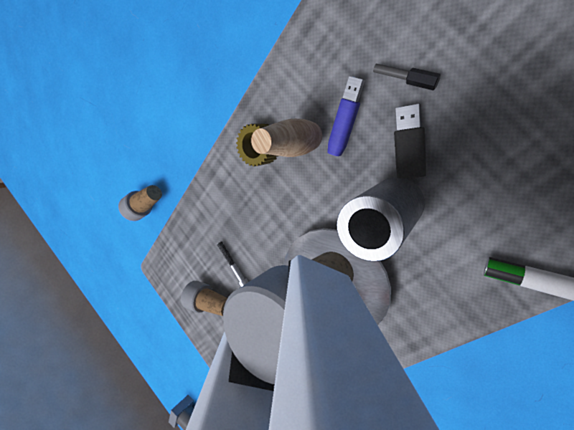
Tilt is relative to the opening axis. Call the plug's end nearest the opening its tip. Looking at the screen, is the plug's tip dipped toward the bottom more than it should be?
Yes
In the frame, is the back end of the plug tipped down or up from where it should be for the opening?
up
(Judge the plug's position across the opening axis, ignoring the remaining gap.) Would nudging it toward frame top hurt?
No
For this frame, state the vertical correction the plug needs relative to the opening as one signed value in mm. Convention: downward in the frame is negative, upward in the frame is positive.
+5.2 mm
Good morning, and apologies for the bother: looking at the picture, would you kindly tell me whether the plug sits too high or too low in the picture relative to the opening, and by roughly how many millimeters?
Too low, by 5.2 mm
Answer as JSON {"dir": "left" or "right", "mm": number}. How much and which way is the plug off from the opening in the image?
{"dir": "left", "mm": 0.9}
